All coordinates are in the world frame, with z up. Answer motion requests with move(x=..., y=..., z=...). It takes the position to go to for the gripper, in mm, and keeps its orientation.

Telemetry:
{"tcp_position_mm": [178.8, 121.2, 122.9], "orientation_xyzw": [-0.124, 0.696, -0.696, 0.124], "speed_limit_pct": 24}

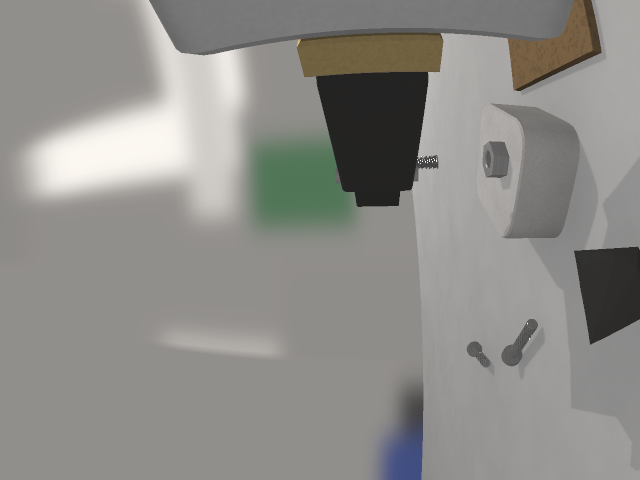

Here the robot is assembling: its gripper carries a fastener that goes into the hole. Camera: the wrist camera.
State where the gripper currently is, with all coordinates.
[178.8, 121.2, 122.9]

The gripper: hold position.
move(x=178.8, y=121.2, z=122.9)

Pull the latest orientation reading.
[-0.124, 0.696, -0.696, 0.124]
